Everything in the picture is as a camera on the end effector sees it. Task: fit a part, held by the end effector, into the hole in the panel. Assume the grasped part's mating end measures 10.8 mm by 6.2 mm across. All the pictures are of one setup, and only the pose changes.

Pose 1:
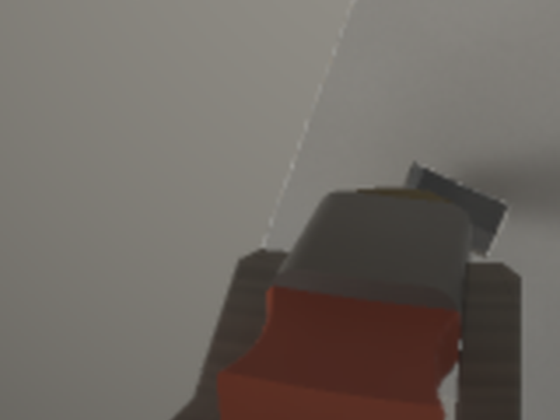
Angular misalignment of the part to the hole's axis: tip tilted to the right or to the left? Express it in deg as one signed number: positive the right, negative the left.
-10
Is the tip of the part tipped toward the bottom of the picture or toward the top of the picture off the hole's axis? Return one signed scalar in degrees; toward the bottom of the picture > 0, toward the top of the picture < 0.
-5
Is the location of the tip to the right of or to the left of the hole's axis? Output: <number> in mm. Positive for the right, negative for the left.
-4.4
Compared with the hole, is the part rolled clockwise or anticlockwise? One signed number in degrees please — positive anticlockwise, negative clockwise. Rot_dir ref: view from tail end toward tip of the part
17
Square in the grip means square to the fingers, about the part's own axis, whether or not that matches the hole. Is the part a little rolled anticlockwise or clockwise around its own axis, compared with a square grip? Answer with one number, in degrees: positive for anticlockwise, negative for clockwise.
-5
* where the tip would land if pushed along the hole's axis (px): [413, 193]

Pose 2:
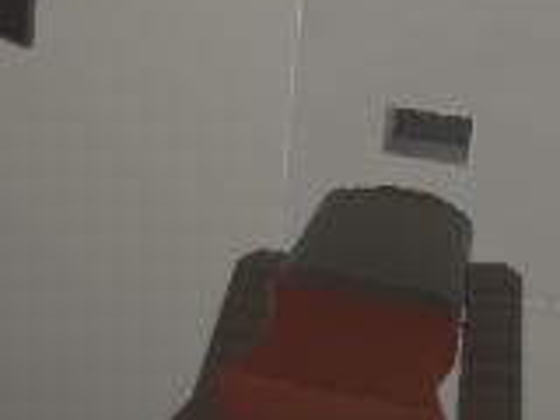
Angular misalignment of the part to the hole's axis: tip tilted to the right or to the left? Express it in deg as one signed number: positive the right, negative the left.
0
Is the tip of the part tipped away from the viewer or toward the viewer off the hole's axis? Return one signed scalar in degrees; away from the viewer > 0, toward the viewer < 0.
0
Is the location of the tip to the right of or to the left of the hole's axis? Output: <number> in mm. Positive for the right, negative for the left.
0.3
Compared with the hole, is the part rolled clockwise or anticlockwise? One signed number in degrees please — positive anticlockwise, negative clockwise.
0
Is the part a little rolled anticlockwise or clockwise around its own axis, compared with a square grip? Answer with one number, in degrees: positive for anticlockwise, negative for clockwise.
-9
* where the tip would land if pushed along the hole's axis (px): [430, 136]
